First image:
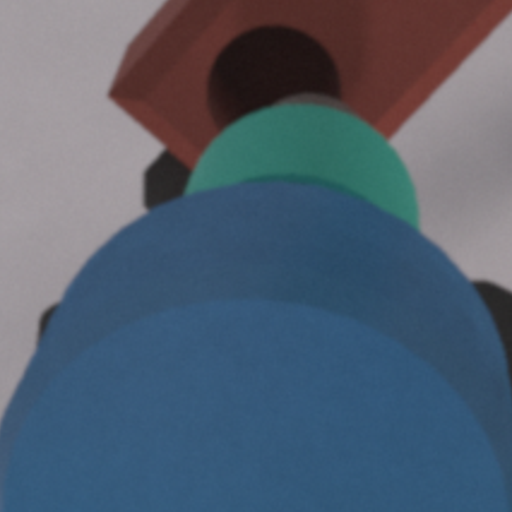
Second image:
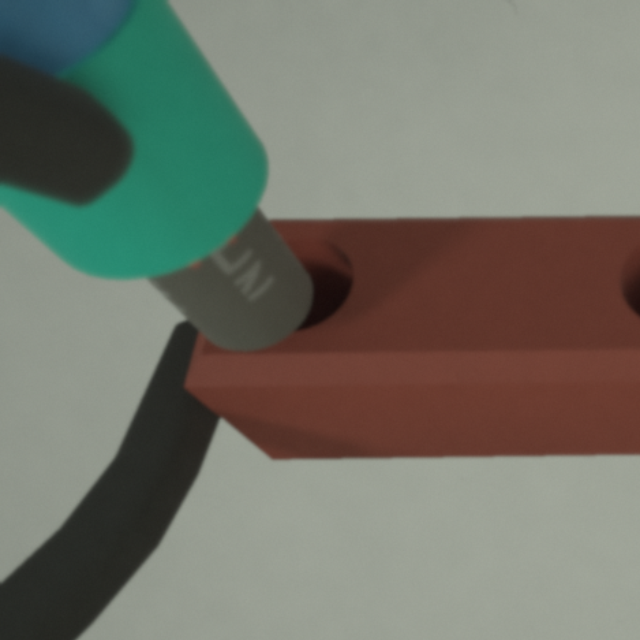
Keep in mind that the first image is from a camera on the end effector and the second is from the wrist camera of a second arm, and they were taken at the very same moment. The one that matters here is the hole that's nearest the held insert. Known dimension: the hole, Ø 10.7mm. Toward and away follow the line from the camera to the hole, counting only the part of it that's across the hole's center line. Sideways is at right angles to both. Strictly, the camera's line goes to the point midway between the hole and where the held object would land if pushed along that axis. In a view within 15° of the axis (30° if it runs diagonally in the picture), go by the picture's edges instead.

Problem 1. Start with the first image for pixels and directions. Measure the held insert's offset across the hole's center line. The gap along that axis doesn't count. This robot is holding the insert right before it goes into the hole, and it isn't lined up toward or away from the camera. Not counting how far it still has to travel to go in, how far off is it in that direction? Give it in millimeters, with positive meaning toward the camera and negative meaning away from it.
-4 mm
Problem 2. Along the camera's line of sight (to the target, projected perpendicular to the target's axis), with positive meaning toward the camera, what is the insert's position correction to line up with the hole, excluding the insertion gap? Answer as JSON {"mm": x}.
{"mm": 4}
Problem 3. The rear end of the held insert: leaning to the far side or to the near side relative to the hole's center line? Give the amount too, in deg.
0°
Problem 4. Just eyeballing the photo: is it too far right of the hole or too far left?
It's too far right.
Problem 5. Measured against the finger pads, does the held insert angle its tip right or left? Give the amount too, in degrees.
right, 3°
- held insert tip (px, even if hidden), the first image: (310, 156)
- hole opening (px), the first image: (274, 93)
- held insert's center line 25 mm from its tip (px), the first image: (293, 272)
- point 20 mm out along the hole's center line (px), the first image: (272, 168)
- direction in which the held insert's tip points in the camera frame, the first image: [0.05, -0.46, 0.89]
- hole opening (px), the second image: (297, 283)
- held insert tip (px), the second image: (258, 305)
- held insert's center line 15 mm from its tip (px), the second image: (159, 191)
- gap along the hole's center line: 4 mm
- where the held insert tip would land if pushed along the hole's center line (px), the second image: (277, 327)
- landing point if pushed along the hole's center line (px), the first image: (310, 142)
